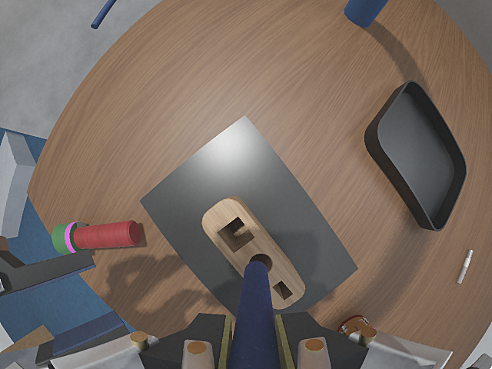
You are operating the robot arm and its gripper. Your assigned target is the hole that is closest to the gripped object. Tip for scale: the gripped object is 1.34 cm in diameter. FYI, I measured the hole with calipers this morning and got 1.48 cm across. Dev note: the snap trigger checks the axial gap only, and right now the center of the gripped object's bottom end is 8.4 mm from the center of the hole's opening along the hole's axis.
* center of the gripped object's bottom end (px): [256, 271]
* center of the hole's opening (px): [260, 264]
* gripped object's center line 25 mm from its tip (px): [255, 290]
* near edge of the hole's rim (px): [258, 254]
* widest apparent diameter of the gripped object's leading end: 23 px
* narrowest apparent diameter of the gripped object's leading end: 21 px
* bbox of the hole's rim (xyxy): [248, 253, 272, 275]
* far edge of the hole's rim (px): [262, 275]
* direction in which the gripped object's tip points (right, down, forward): [0.05, 0.06, 1.00]
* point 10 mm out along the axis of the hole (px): [261, 271]
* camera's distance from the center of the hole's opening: 12.9 cm
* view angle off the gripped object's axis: 21.2 degrees
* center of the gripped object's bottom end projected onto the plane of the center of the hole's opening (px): [255, 266]
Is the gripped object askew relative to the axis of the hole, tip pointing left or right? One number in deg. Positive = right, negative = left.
2.7
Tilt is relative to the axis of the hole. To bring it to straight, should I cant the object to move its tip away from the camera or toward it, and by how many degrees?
Tip toward the camera, 2.6°
